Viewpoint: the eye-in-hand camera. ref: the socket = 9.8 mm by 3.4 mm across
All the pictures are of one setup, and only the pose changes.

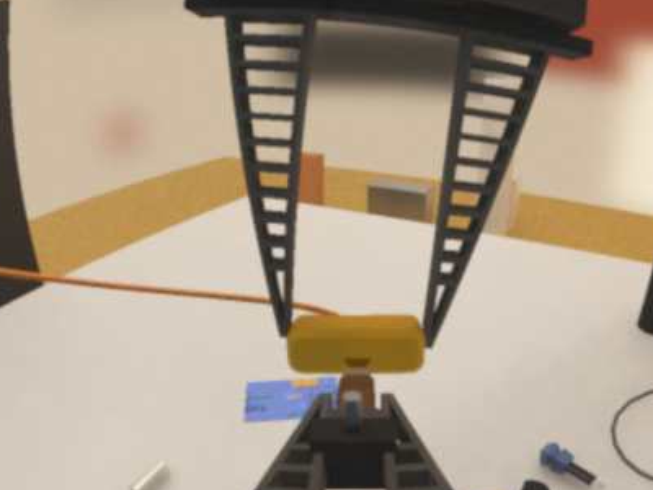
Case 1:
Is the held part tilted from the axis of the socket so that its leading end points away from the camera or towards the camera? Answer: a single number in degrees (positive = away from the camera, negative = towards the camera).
0
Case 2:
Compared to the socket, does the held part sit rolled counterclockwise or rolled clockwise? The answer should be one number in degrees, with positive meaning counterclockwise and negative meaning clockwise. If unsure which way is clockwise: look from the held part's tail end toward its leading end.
0
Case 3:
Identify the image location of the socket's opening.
[357, 362]
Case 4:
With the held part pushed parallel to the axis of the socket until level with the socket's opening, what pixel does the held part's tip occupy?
[357, 362]
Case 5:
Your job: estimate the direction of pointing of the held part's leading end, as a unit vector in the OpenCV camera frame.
[-0.10, -0.21, 0.97]
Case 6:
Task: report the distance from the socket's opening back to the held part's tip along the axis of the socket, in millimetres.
7.3 mm

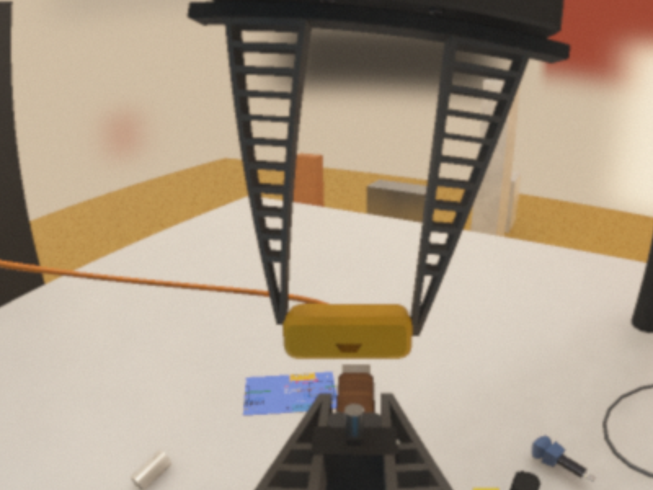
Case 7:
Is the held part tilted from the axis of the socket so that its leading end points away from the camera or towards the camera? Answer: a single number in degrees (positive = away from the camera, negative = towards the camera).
-6
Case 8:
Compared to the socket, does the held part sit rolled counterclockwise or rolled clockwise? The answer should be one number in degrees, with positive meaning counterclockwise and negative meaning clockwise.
-2
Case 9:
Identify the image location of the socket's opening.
[348, 348]
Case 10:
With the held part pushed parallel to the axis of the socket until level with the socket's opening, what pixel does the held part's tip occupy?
[357, 344]
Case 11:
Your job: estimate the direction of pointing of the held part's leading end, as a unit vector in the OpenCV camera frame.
[-0.11, -0.32, 0.94]
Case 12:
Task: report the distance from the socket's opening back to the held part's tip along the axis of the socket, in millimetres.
18.2 mm

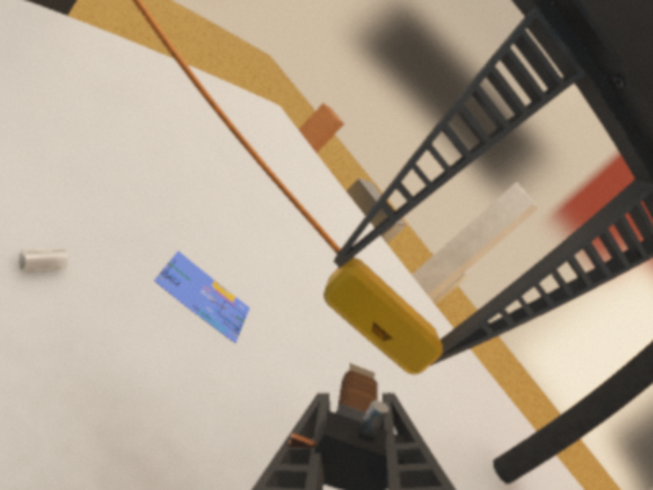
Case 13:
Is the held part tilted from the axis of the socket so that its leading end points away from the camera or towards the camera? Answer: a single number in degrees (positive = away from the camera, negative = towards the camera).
-2
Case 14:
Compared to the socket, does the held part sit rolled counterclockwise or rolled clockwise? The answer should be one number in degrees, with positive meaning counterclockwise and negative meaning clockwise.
20
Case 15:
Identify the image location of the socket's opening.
[380, 333]
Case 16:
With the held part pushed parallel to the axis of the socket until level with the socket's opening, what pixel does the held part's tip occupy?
[361, 353]
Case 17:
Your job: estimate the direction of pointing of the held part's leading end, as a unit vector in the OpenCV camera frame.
[-0.07, -0.25, 0.97]
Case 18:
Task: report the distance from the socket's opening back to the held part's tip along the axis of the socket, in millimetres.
13.5 mm

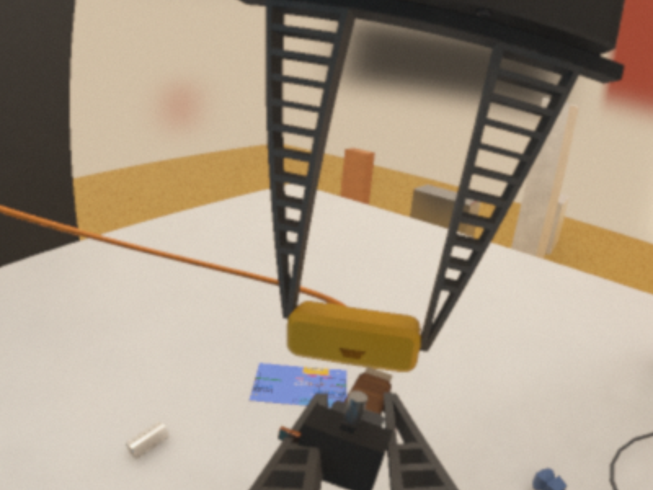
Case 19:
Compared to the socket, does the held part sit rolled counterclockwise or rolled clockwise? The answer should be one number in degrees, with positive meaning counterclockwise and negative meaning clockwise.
-8
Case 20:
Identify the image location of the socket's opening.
[351, 353]
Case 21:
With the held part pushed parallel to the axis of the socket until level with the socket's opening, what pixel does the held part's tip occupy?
[381, 359]
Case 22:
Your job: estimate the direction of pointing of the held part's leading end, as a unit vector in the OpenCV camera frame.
[0.14, -0.19, 0.97]
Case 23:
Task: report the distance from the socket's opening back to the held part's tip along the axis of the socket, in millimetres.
10.9 mm
